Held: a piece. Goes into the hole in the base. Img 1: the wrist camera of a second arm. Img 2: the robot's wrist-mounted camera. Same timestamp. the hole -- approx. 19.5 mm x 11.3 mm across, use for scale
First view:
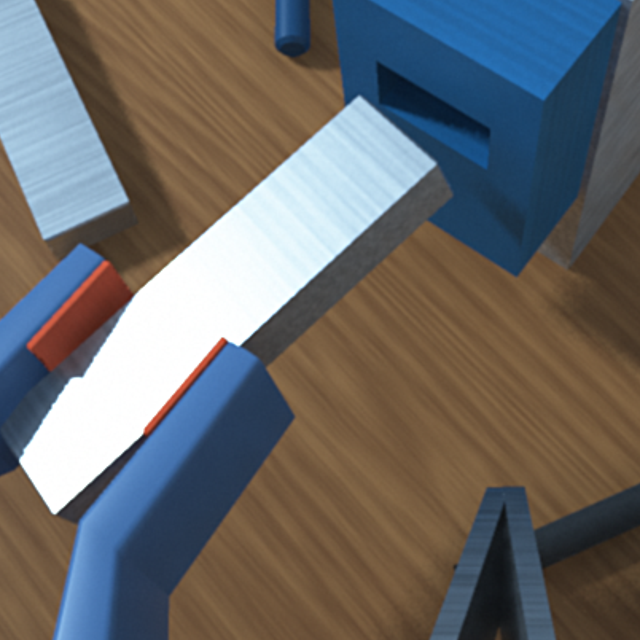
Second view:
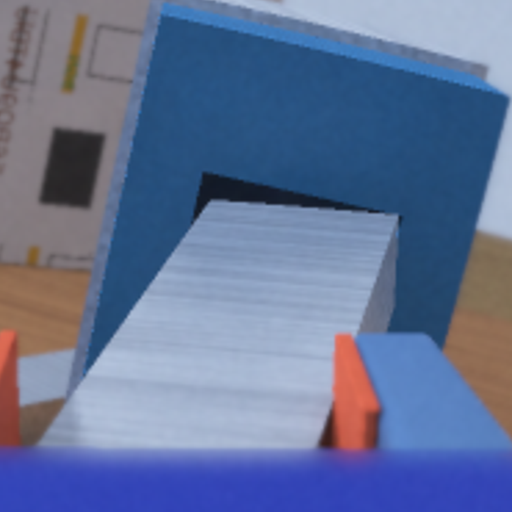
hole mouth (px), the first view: (432, 115)
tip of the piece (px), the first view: (408, 143)
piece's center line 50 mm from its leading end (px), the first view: (136, 389)
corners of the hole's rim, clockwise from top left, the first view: (376, 60), (490, 128), (487, 169), (379, 103)
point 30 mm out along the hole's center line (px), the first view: (301, 271)
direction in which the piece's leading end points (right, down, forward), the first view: [0.73, -0.67, 0.12]
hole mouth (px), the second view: (290, 250)
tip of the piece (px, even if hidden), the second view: (303, 251)
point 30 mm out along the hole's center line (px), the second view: (317, 338)
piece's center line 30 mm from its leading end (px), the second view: (233, 394)
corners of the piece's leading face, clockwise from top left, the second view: (216, 203), (394, 217), (390, 300), (216, 285)
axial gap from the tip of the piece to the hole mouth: 6.4 mm
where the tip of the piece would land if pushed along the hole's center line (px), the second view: (298, 236)
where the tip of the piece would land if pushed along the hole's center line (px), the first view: (434, 111)
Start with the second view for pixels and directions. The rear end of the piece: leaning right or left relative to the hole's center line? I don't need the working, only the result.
left
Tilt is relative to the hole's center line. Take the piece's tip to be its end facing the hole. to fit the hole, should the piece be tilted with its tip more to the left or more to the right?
left
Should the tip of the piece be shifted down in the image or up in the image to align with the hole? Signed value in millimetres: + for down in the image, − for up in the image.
1.3
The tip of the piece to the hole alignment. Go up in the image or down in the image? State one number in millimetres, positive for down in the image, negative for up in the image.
1.3
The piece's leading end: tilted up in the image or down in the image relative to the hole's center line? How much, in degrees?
up, 8°
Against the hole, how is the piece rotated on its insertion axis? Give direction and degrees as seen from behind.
Anticlockwise 12°
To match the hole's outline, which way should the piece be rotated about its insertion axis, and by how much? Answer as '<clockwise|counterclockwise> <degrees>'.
clockwise 12
